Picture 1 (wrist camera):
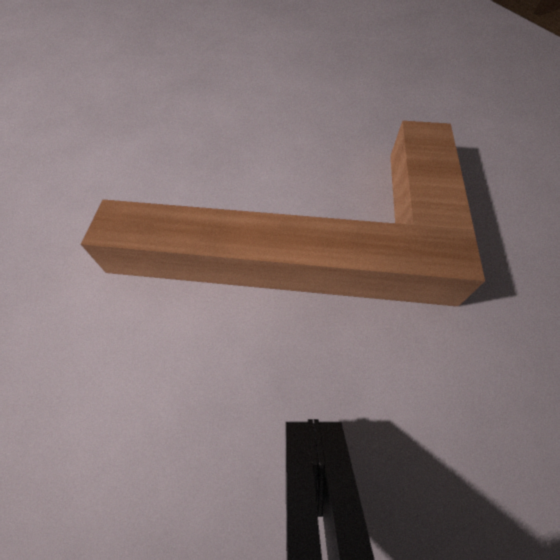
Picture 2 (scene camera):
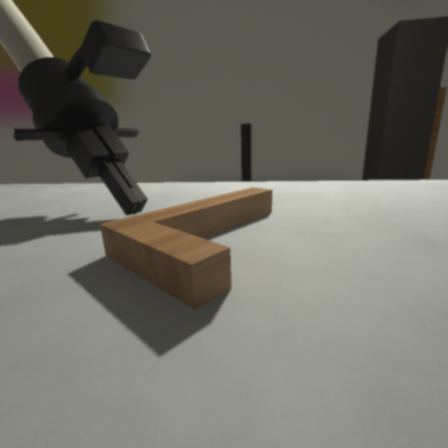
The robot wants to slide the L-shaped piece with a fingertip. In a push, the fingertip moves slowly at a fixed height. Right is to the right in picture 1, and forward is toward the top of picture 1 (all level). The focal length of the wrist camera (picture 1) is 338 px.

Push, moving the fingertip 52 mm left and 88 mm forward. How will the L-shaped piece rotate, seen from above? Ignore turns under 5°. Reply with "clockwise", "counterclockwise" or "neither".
clockwise

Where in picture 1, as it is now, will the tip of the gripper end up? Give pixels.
(190, 233)

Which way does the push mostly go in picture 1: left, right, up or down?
up

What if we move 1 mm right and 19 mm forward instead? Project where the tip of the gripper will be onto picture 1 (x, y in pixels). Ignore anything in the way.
(313, 385)

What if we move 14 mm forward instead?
(310, 399)
